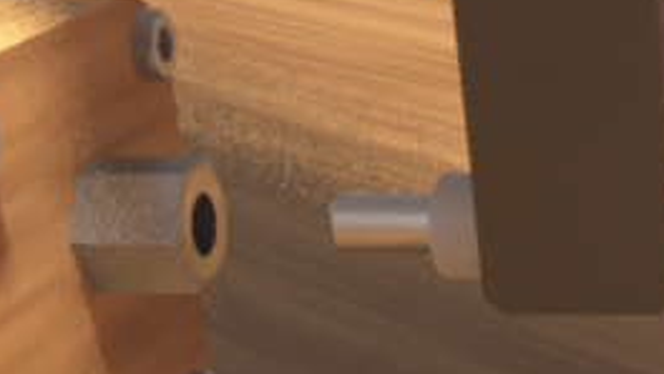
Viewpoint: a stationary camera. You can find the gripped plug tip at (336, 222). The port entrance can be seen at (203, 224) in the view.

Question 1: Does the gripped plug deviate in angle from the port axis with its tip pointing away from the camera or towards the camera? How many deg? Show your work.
Tip at (336, 222)
10 mm back along its center line: (438, 224)
If it were straight, that would be at (440, 222)
The difference has a component of 2.4 px towards the camera
At about 3.33 px/mm, that's 2.4 / 3.33 = 0.7 mm
Its tail end leans asin(0.7 / 10) = 4° that way, so its tip points away from the camera
=> 4° away
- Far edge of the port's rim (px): (216, 224)
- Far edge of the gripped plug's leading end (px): (344, 222)
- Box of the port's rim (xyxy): [190, 192, 216, 257]
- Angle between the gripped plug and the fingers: 90°
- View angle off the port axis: 67°
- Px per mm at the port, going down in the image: 10.9
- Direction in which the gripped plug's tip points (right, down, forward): [-0.95, -0.06, 0.31]
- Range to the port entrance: 22.9 cm
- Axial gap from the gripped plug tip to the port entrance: 12.9 mm
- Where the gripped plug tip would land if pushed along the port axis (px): (204, 222)
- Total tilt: 4°
